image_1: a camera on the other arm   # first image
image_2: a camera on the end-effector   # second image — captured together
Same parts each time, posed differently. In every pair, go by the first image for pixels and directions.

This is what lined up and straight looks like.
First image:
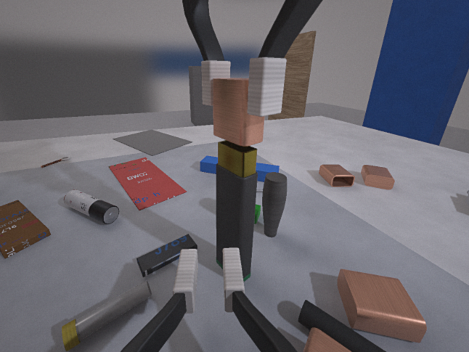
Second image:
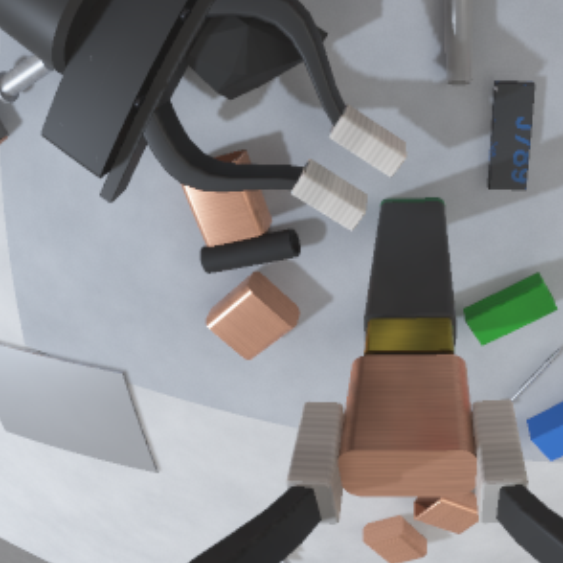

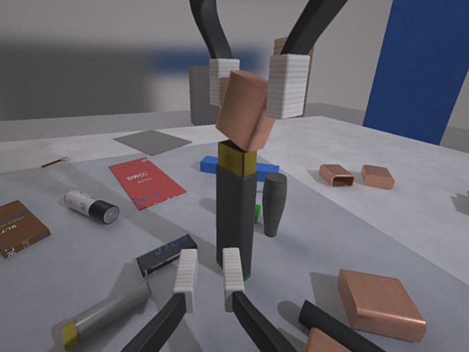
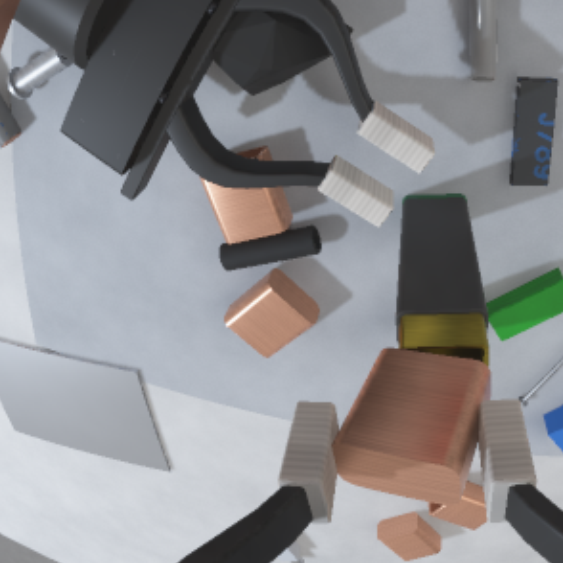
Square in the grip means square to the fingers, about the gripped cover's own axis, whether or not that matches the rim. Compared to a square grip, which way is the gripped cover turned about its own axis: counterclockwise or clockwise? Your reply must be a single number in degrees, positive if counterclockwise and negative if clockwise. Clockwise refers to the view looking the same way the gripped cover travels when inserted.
3.2
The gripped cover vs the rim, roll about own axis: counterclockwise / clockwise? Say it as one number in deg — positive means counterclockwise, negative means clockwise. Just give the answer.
2.4
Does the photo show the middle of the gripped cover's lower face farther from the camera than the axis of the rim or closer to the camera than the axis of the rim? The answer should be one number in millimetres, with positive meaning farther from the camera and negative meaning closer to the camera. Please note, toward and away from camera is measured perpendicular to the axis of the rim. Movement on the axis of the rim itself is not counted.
-2.6
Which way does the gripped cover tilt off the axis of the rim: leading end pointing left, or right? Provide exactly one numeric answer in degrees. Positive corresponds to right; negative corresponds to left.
-15.1

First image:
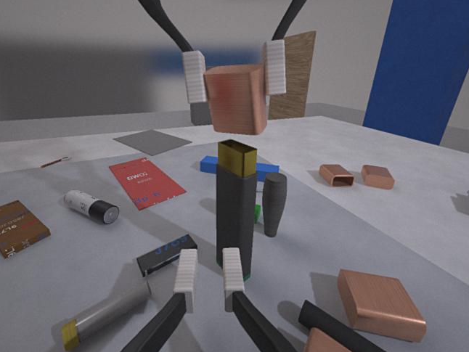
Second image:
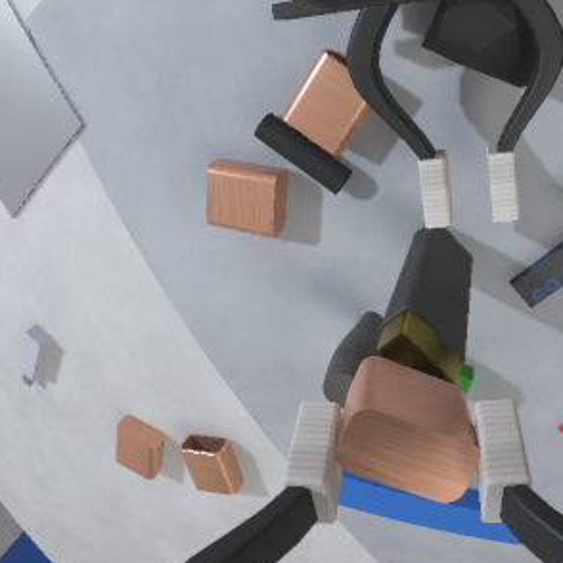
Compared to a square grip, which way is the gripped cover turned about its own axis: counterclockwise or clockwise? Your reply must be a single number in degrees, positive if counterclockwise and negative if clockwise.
-24.4
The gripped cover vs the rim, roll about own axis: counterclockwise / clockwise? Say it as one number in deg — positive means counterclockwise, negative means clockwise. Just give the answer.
24.2
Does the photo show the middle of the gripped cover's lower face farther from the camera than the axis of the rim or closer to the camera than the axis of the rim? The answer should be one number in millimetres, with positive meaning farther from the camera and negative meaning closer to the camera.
1.5
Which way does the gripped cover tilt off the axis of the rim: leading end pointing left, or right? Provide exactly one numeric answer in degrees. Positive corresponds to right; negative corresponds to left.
8.4

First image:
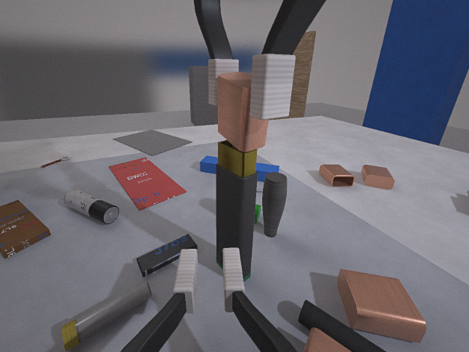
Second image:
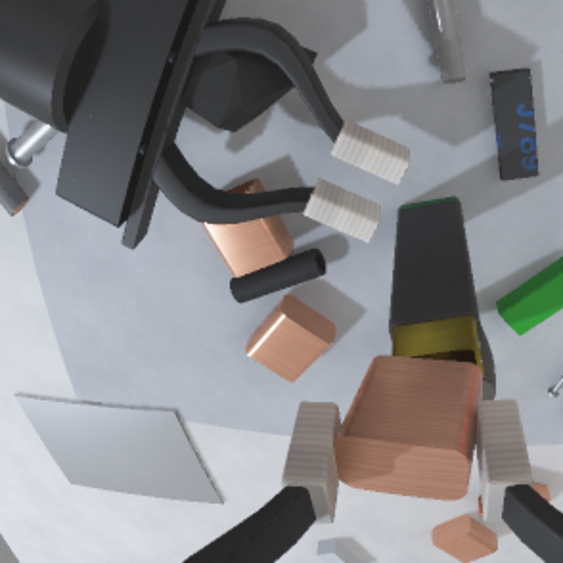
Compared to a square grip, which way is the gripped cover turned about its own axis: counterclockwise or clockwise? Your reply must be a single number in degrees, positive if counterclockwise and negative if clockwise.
-0.5
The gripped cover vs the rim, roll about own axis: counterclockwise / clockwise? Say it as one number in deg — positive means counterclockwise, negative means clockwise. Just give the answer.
-9.2
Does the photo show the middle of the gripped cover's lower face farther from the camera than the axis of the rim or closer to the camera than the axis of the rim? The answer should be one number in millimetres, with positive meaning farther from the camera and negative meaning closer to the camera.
-2.7
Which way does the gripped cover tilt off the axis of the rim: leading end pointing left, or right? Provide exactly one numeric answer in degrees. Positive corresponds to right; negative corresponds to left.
-1.6
